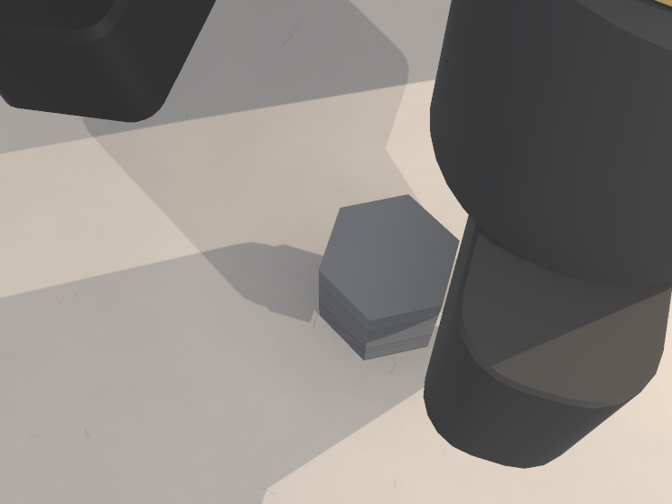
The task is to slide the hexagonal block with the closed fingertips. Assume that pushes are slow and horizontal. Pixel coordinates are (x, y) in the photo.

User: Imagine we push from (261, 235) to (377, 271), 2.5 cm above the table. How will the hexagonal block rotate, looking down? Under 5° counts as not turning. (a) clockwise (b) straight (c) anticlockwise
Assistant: b
